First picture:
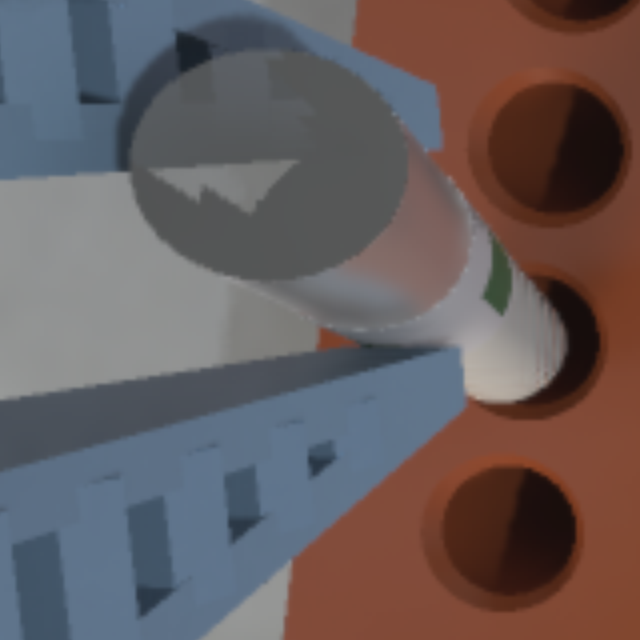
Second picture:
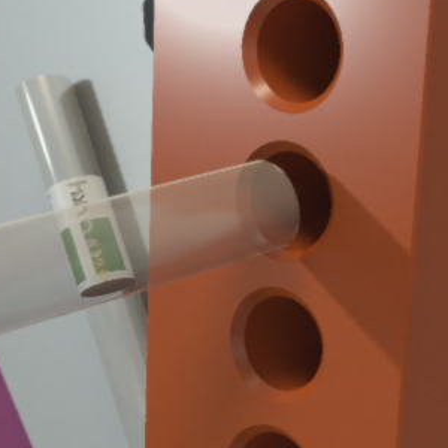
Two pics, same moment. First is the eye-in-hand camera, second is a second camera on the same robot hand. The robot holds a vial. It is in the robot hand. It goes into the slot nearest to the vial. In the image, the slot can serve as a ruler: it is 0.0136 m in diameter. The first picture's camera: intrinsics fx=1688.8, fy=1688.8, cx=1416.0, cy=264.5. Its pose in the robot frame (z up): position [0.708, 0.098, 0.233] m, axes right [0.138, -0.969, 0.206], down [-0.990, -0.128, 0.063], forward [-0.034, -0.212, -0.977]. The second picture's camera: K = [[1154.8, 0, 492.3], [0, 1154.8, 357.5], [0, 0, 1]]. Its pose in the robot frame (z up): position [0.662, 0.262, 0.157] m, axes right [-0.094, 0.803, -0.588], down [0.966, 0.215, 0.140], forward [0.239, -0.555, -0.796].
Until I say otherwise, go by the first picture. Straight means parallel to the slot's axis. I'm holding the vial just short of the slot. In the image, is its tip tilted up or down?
Down

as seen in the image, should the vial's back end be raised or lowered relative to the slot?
it should be lowered.

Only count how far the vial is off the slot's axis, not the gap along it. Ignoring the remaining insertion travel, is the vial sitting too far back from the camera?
Yes.

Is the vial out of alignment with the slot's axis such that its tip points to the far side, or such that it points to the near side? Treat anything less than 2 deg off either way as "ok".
far side
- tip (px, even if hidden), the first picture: [501, 344]
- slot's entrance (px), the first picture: [526, 341]
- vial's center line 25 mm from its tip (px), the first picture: [466, 316]
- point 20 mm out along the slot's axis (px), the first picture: [420, 360]
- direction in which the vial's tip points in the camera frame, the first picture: [-0.37, 0.14, 0.92]
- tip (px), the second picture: [275, 202]
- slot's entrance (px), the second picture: [283, 202]
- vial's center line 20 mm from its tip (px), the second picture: [138, 240]
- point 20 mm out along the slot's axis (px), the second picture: [181, 211]
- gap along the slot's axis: 3.0 mm
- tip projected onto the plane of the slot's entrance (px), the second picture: [289, 201]
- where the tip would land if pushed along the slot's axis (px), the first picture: [516, 342]
